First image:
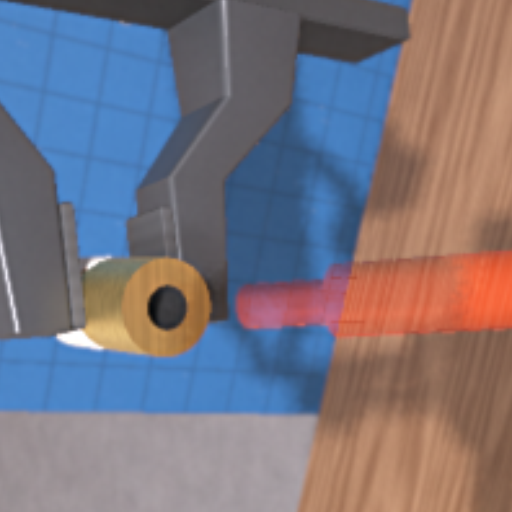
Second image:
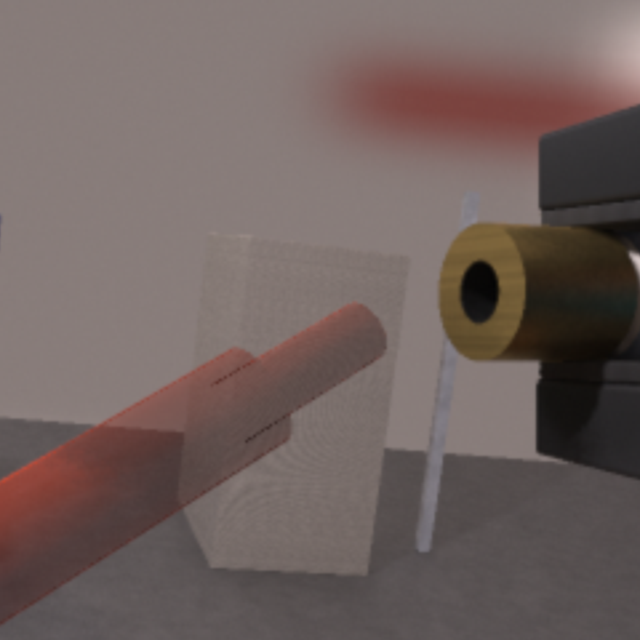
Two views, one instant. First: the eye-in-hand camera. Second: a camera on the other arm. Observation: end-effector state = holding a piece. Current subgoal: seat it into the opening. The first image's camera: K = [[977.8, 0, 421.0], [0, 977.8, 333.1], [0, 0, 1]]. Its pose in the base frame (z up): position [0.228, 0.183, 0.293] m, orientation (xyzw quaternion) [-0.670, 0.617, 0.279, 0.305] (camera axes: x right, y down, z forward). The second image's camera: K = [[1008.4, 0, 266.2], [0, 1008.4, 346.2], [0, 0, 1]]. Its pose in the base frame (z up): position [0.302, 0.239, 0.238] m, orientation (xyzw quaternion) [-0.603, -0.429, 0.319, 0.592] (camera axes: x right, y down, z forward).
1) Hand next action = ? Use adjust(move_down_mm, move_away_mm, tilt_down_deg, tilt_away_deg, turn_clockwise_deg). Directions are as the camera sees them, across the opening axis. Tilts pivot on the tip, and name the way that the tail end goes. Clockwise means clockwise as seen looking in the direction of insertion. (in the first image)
adjust(0.8, -3.4, 7, -26, 0)
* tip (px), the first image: [246, 306]
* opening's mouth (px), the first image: [167, 307]
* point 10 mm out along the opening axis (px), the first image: [212, 311]
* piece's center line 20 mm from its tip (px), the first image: [404, 296]
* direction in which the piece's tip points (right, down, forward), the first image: [-0.95, 0.05, 0.32]
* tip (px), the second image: [366, 329]
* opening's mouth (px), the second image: [479, 291]
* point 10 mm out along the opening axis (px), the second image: [383, 289]
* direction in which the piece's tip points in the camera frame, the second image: [0.77, -0.45, 0.44]
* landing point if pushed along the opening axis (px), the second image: [481, 330]
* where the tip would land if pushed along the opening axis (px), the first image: [191, 302]
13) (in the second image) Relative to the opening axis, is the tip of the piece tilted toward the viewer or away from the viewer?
away
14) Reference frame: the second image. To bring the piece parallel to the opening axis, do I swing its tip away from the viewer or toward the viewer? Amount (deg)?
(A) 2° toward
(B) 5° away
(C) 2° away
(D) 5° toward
D
